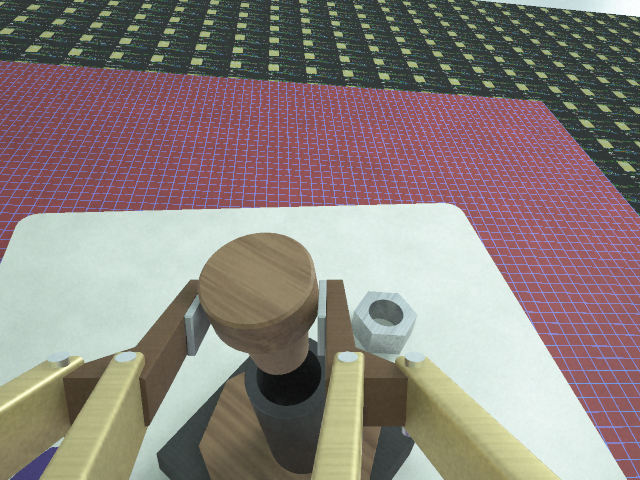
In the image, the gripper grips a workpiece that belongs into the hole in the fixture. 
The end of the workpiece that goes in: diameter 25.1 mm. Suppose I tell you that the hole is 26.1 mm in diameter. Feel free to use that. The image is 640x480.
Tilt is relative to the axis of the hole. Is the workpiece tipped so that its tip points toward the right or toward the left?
Its tip points toward the right.
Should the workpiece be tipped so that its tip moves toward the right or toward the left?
Its tip should move toward the left.
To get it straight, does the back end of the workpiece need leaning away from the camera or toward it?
Toward the camera
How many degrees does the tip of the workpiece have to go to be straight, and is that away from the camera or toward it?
2°, away from the camera
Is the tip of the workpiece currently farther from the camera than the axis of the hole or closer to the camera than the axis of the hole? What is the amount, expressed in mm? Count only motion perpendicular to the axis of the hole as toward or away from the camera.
1.3 mm closer
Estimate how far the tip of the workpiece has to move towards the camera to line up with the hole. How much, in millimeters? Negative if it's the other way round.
-1.3
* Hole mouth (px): (288, 373)
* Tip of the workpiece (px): (280, 348)
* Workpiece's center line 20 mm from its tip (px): (270, 318)
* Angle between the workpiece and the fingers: 57°
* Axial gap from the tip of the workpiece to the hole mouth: 25.2 mm
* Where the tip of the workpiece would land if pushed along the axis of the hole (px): (287, 377)
